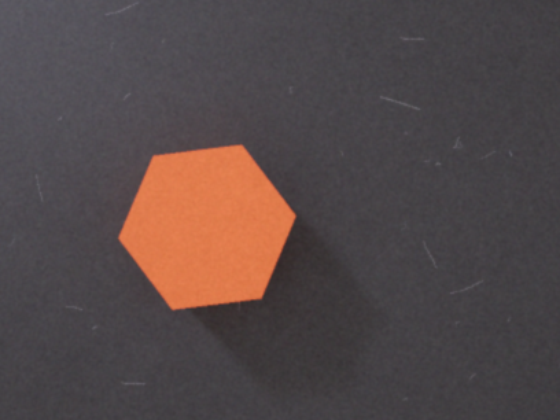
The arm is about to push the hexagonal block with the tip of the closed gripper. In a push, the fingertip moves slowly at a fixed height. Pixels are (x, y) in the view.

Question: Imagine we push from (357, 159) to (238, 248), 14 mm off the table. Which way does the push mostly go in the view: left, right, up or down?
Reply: left

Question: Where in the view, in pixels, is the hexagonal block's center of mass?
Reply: (209, 228)

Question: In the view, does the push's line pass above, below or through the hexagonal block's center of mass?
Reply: Below it

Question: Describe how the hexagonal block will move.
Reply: It slides, and turns clockwise by about 25° (seen from above).
